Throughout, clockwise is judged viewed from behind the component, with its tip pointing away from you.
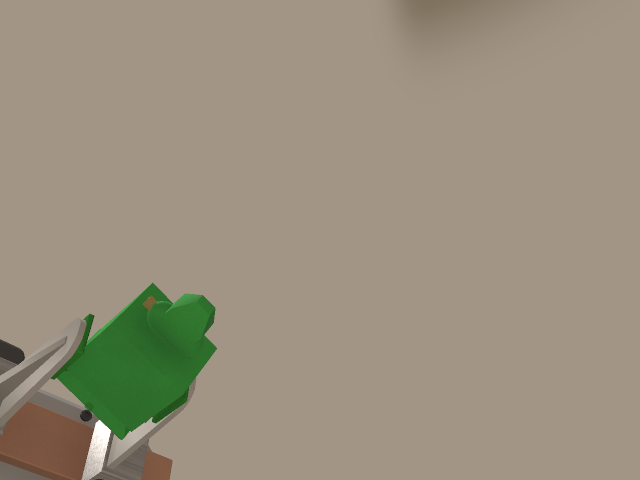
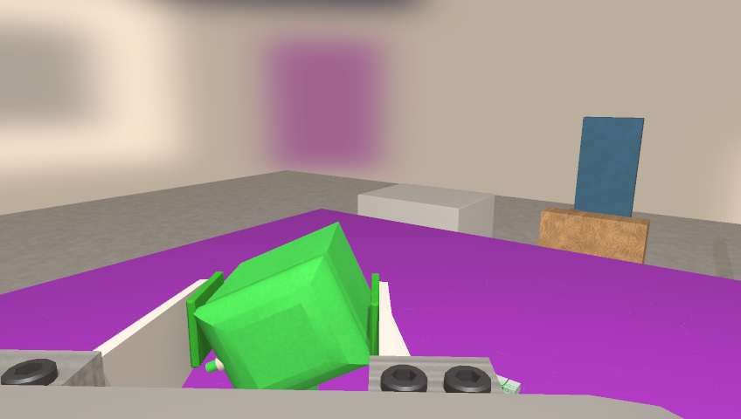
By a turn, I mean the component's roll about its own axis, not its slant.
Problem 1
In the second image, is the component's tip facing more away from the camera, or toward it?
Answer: away
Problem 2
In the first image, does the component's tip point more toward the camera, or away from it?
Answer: toward
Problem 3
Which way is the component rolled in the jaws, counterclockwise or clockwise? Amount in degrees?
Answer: 24° counterclockwise
